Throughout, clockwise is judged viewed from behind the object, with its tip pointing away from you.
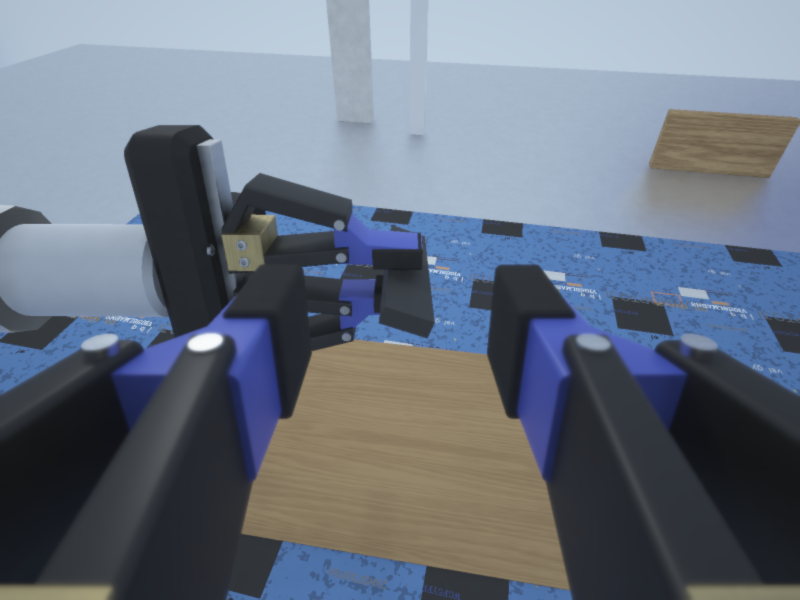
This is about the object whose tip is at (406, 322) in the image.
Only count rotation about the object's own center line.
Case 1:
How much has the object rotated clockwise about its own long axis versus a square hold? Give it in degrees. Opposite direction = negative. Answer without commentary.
-19

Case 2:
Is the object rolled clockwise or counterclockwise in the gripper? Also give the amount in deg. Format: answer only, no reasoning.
Counterclockwise, 19°
